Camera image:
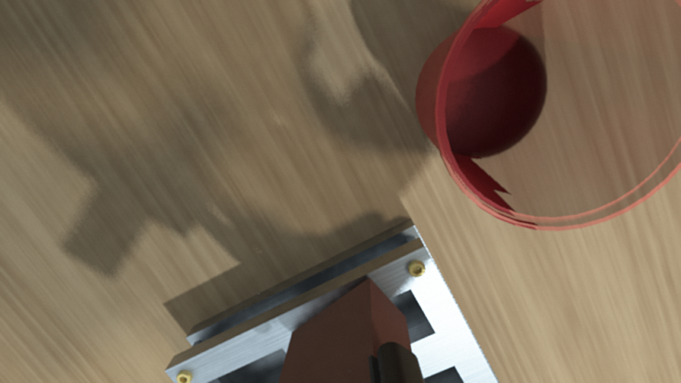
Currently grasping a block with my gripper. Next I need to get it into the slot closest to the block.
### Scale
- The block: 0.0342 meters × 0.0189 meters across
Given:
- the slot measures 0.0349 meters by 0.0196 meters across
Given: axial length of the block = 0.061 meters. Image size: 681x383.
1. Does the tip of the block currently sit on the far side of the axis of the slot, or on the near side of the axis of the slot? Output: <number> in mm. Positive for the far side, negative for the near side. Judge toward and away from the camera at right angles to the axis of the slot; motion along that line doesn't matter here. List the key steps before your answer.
Tip at x=347, y=323, slot at x=377, y=332
Gap along the axis ≈ 0.7 mm
Pushed straight in, it lands at x=347, y=321
Its miss has a component of 11.3 px to the near side
Scale that way ≈ 2.48 px/mm
Offset = 11.3 / 2.48 = 4.6 mm
Answer: -4.6
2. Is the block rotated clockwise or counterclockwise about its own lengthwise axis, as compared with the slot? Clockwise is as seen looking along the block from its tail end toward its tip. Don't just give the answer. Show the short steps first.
Across its tip, its midline runs from x=312, y=347 to x=386, y=297
Matched to the slot, that would run from x=306, y=341 to x=391, y=304
So it's rolled about 11° counterclockwise
Answer: counterclockwise
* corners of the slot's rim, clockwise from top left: x=319, y=330, x=410, y=288, x=436, y=333, x=346, y=371
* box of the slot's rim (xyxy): [319, 288, 436, 371]
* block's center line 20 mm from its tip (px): x=345, y=368
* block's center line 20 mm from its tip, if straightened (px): x=347, y=368
